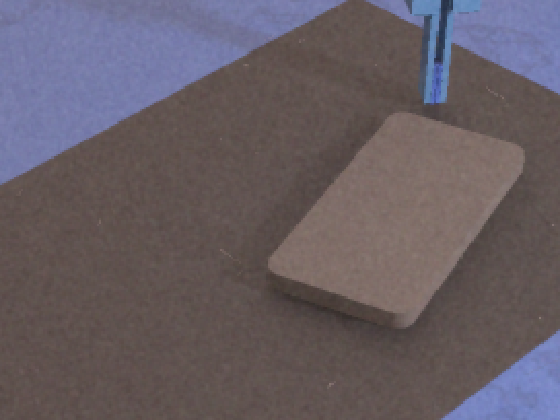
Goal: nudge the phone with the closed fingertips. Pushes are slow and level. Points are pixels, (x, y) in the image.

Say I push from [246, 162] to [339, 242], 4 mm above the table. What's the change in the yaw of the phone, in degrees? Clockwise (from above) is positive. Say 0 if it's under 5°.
-20
